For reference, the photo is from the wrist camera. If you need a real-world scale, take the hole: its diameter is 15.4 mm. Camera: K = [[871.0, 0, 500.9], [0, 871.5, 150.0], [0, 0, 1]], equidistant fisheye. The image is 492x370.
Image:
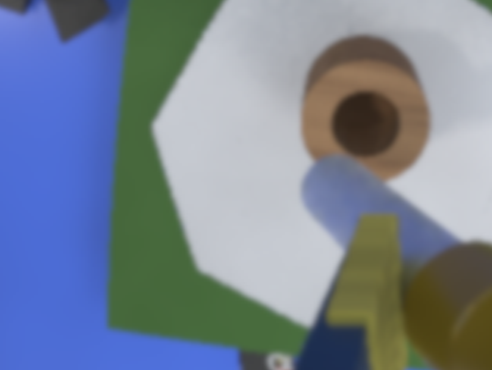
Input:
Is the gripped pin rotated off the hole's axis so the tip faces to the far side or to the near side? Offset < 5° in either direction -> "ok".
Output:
ok
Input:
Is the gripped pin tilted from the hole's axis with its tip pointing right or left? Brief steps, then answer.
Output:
Tip at (332, 186)
50 mm back along its center line: (444, 286)
If it were straight, that would be at (333, 318)
The difference has a component of 112.9 px right
At about 7.03 px/mm, that's 112.9 / 7.03 = 16.1 mm
Its rear end leans asin(16.1 / 50) = 19° that way, so its tip points left
Answer: left
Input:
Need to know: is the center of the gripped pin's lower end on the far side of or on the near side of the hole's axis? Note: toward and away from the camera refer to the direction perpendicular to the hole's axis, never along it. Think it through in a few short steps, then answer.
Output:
Tip at (332, 186), hole at (365, 124)
Gap along the axis ≈ 24.7 mm
Pushed straight in, it lands at (332, 144)
Its miss has a component of 18.6 px to the far side
Scale that way ≈ 4.34 px/mm
Offset = 18.6 / 4.34 = 4.3 mm
Answer: far side
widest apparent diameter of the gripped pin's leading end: 55 px
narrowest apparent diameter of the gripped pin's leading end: 50 px
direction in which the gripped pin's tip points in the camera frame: [-0.49, -0.25, 0.84]
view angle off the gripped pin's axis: 25°
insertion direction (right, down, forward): [-0.18, -0.33, 0.93]
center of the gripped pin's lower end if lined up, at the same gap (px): (370, 163)
